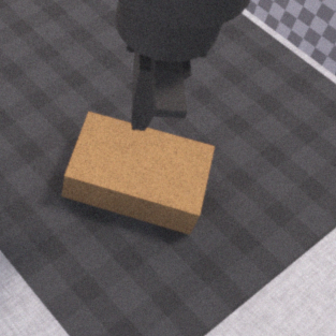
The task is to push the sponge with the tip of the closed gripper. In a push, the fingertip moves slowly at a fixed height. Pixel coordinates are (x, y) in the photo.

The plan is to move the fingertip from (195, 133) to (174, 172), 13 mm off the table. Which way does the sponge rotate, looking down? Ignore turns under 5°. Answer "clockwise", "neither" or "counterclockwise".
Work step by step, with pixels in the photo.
In the photo, it goes mostly down.
The center of mass is at (137, 171).
The push's line passes right of the center of mass.
Pushing down, right of the center of mass, turns it clockwise.
Answer: clockwise
